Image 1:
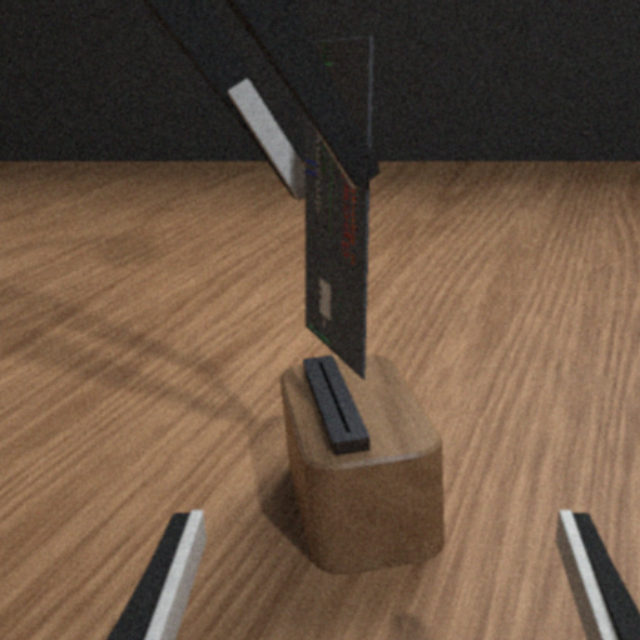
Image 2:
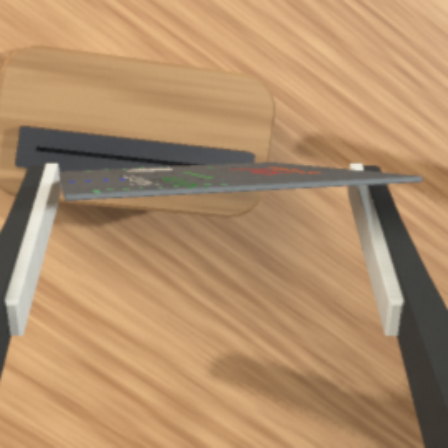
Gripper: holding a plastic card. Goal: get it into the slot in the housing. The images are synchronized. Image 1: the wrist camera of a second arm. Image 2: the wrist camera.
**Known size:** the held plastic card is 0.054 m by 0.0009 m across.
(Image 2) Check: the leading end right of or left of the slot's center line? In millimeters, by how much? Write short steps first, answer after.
Leading end at [167, 168], slot at [139, 160]
Gap along the axis ≈ 16.1 mm
Pushed straight in, it lands at [155, 160]
Its miss has a component of 16.4 px right
Scale that way ≈ 3.71 px/mm
Offset = 16.4 / 3.71 = 4.4 mm
=> 4.4 mm right
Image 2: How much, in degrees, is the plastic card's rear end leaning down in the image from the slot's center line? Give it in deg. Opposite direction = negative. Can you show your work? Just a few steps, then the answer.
Leading end at [167, 168]
50 mm back along its center line: [205, 177]
If it were straight, that would be at [217, 203]
The difference has a component of 26.6 px up in the image
At about 5.27 px/mm, that's 26.6 / 5.27 = 5.0 mm
Its rear end leans asin(5.0 / 50) = 6° that way, so its leading end points down in the image
=> -6
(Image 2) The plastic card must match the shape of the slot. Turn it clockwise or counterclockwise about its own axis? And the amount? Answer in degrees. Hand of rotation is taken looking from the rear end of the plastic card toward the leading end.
9 deg clockwise
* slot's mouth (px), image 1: [333, 394]
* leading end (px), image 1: [332, 351]
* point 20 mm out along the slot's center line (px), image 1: [328, 334]
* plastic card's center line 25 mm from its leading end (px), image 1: [333, 268]
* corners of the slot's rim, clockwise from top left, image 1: [318, 363], [322, 362], [350, 430], [346, 431]
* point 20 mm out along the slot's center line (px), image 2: [152, 170]
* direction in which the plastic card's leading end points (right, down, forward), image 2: [-0.19, 0.10, 0.98]
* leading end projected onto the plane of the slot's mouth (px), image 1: [336, 399]
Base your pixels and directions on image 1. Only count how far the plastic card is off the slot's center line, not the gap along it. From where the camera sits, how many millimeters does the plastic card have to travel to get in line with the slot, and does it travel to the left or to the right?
0.9 mm, to the left
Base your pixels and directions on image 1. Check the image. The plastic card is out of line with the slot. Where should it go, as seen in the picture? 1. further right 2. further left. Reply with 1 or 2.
2
